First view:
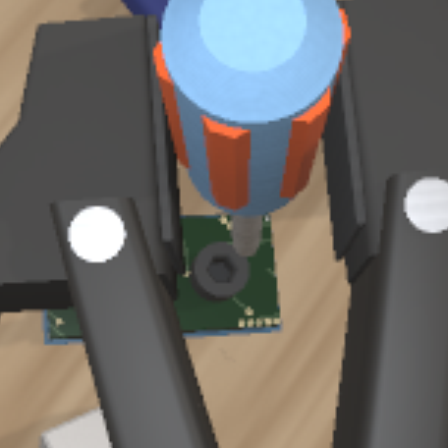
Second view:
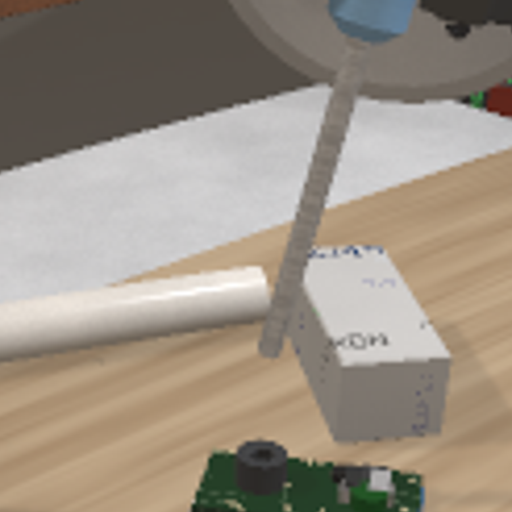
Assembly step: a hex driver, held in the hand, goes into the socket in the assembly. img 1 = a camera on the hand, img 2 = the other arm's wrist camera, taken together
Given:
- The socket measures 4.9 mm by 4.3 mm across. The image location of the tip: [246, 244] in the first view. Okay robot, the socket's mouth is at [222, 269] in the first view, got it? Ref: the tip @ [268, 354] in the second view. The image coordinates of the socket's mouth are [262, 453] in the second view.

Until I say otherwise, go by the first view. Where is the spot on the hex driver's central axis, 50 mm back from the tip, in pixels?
[248, 182]

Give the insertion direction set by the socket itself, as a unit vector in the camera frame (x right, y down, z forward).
[-0.20, 0.34, 0.92]

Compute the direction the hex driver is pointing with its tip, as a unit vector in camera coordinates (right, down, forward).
[-0.01, 0.29, 0.96]

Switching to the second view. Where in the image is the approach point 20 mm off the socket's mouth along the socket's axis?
[267, 362]

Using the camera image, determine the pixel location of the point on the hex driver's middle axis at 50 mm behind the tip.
[341, 102]

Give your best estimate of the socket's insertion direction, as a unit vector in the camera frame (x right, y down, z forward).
[-0.04, 0.84, 0.54]

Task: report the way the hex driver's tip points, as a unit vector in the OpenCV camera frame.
[-0.24, 0.82, 0.52]

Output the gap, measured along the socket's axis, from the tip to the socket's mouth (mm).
21.8 mm

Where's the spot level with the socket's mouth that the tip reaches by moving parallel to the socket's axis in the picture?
[262, 453]

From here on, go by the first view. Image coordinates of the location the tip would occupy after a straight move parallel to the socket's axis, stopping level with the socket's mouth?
[222, 268]

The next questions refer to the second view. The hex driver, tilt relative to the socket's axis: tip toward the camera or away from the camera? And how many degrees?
toward, 1°

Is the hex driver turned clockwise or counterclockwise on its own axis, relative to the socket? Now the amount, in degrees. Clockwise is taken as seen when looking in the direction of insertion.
Unclear from this view: probably between 17° clockwise and 12° counterclockwise. A closer look or another angle would help.

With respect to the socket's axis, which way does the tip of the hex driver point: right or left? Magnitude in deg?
left, 12°

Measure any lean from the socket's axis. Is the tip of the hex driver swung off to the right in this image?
No.
